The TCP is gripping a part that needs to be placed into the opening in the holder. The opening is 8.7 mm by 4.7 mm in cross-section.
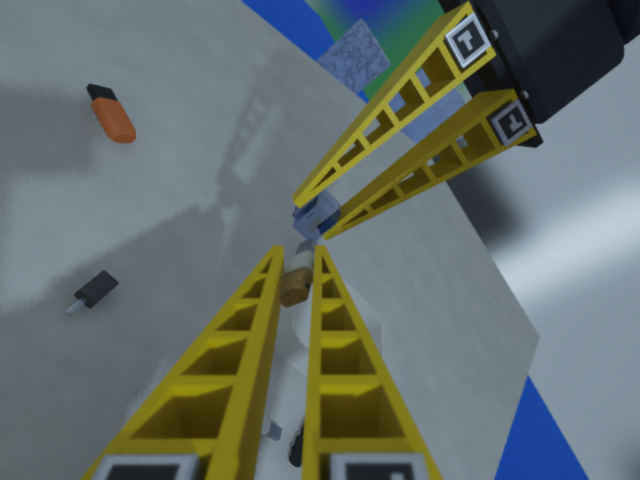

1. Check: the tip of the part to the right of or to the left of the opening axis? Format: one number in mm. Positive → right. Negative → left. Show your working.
Leading end at (308, 243), opening at (314, 225)
Gap along the axis ≈ 13.6 mm
Pushed straight in, it lands at (310, 230)
Its miss has a component of 3.1 px left
Scale that way ≈ 1.96 px/mm
Offset = 3.1 / 1.96 = 1.6 mm
So: -1.6
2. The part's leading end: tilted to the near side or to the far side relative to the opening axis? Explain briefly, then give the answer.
If it were straight, the part would be seen about 28° from end-on
It's seen about 35° from end-on
Its tail end leans 35 - 28 = 7° to the far side, so its leading end points to the near side
So: near side
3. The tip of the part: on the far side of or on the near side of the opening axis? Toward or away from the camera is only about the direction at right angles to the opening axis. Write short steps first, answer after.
Leading end at (308, 243), opening at (314, 225)
Gap along the axis ≈ 13.6 mm
Pushed straight in, it lands at (310, 230)
Its miss has a component of 6.3 px to the far side
Scale that way ≈ 1.76 px/mm
Offset = 6.3 / 1.76 = 3.6 mm
So: far side
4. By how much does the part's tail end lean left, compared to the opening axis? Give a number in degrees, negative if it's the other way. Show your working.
Leading end at (308, 243)
30 mm back along its center line: (297, 282)
If it were straight, that would be at (303, 277)
The difference has a component of 5.5 px left
At about 2.41 px/mm, that's 5.5 / 2.41 = 2.3 mm
Its tail end leans asin(2.3 / 30) = 4° that way, so its leading end points right
So: 4
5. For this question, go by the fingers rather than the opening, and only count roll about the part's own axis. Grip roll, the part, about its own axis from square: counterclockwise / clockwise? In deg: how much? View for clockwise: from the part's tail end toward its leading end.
31° counterclockwise
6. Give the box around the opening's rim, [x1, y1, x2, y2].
[305, 216, 324, 233]
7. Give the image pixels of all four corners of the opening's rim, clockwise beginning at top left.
(305, 227), (317, 216), (324, 223), (311, 233)
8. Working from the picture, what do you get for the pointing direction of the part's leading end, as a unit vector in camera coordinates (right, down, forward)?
[0.12, -0.55, 0.83]
